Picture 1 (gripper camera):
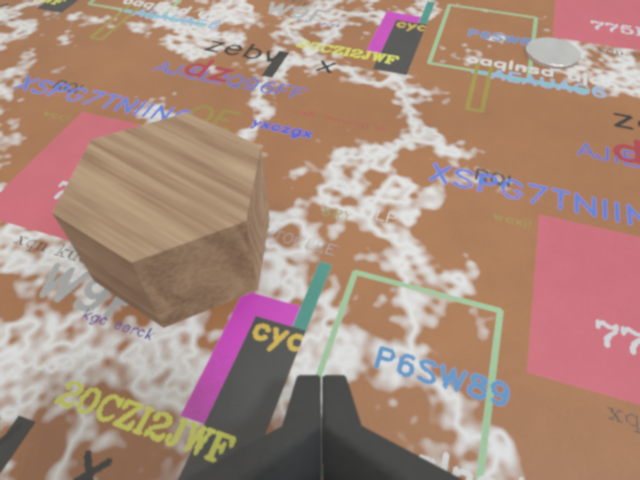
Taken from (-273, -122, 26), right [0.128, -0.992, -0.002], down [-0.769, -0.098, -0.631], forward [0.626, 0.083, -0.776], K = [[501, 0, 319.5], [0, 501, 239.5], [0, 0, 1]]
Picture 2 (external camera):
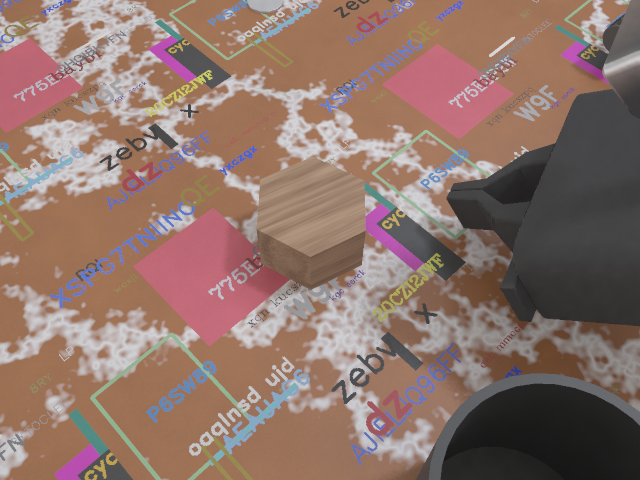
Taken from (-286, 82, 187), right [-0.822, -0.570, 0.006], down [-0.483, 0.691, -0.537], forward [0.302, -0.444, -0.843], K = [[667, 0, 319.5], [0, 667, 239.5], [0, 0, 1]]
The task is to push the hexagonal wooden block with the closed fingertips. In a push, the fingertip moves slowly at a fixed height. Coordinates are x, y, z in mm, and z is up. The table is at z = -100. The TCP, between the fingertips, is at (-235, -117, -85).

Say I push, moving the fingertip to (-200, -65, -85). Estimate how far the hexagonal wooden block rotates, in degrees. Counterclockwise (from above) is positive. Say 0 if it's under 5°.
-24

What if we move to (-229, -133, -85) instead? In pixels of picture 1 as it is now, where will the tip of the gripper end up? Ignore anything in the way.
(394, 402)

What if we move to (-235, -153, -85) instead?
(484, 440)

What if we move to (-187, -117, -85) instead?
(343, 251)

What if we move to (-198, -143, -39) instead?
(476, 161)
